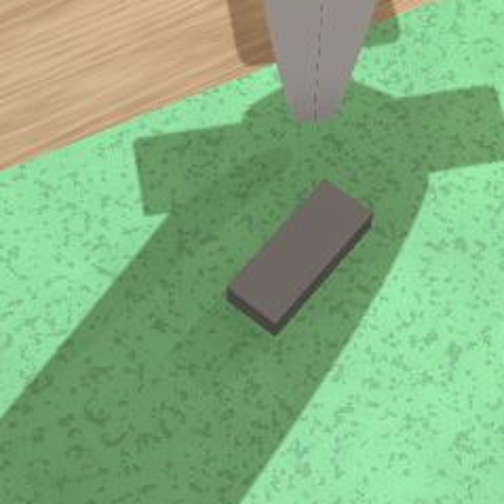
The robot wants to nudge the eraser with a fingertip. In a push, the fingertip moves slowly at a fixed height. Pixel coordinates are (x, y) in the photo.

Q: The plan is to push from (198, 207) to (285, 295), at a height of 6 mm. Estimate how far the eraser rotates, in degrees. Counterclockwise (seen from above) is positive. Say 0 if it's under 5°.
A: 40
